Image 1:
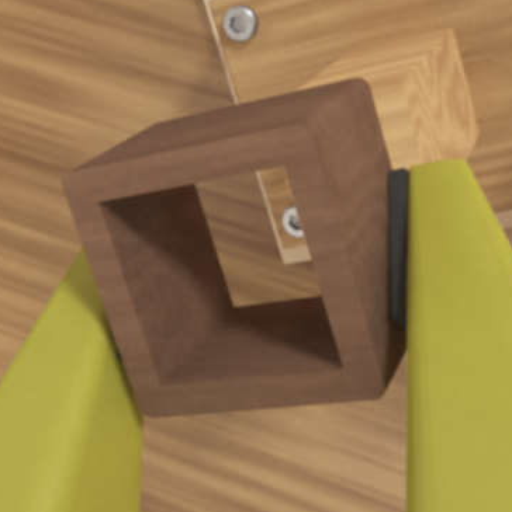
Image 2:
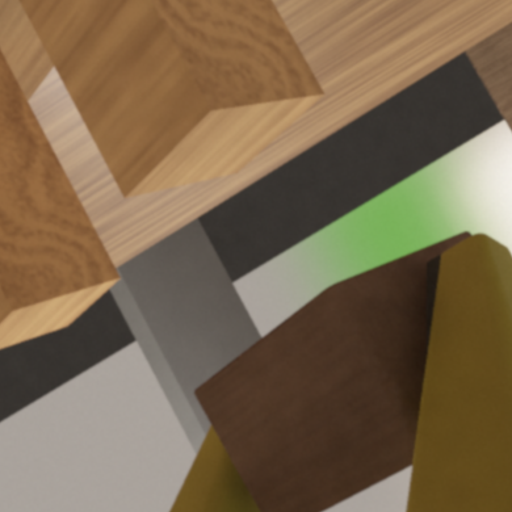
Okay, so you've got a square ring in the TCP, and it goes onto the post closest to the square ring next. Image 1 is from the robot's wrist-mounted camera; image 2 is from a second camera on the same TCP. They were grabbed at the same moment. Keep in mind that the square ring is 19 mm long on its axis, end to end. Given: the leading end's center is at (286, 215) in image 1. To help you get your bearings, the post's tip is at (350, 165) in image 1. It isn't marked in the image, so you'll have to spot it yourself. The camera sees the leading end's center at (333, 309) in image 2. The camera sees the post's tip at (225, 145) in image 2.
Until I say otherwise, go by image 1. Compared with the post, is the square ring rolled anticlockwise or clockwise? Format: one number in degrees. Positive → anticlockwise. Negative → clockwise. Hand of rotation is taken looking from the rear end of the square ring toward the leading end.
0
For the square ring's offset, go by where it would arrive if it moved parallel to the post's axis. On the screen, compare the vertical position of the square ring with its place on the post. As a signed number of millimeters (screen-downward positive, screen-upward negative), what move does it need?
+1 mm
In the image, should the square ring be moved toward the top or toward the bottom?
Bottom
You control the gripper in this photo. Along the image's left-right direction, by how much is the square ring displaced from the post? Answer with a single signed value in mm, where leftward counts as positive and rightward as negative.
+1 mm
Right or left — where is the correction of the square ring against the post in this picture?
Right
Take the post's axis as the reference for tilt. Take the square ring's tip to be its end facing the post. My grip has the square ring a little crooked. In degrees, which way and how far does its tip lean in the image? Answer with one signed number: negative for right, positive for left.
-2°
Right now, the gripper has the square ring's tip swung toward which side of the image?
Right
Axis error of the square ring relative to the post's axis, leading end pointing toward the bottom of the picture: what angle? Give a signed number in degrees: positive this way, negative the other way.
-1
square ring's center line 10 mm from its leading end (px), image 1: (253, 248)
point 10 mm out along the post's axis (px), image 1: (331, 188)
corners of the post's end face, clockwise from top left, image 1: (266, 112), (400, 82), (437, 219), (305, 241)
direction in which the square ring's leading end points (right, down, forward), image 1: [0.35, -0.30, 0.89]
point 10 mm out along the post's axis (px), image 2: (265, 217)
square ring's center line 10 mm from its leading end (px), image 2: (376, 383)
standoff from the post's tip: 0.023 m
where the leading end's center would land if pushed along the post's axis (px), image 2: (239, 139)
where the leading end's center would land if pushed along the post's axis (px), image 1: (340, 156)
